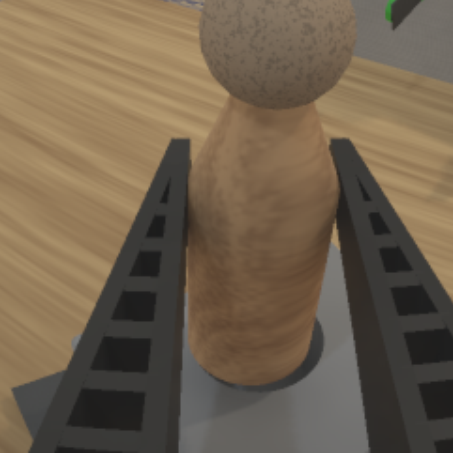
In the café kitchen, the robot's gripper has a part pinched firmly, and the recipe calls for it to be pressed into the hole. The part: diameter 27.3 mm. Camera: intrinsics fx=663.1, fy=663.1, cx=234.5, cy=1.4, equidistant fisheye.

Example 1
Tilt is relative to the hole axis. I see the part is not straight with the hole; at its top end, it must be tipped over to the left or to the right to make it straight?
It must be tipped to the left.
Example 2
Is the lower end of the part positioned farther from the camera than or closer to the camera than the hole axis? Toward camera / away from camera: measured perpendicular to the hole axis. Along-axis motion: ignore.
closer
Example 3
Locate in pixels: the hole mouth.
(257, 338)
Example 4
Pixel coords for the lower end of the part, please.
(248, 336)
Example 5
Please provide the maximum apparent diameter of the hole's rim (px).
132 px
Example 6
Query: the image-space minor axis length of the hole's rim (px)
102 px
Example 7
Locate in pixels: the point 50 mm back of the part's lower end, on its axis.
(265, 168)
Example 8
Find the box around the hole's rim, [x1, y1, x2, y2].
[191, 289, 324, 392]
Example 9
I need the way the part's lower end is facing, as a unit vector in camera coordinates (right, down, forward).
[-0.05, 0.91, 0.42]
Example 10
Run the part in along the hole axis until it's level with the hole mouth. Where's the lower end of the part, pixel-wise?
(248, 353)
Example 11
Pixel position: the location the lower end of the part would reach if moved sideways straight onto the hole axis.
(258, 320)
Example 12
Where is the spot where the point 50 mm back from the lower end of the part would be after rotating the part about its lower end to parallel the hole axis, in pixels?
(255, 168)
